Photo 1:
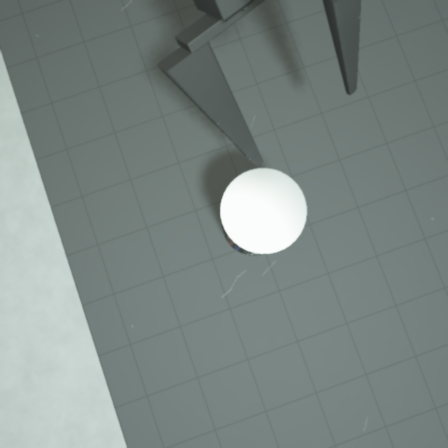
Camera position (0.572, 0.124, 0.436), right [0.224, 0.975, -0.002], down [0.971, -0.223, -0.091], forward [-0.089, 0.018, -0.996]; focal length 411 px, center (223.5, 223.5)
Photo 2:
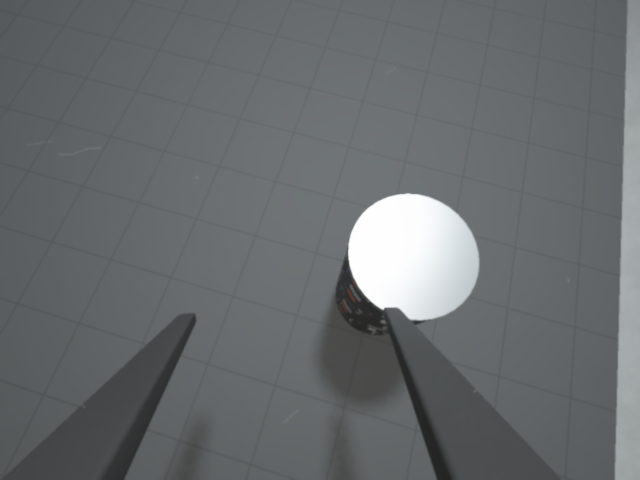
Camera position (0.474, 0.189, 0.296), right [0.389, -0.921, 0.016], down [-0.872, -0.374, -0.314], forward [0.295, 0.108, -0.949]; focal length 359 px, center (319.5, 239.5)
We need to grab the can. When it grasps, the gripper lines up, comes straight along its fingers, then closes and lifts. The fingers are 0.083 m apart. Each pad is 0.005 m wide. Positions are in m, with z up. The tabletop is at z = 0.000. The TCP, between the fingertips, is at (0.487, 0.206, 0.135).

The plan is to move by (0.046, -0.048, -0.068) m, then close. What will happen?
It's held firmly, and lifts cleanly.
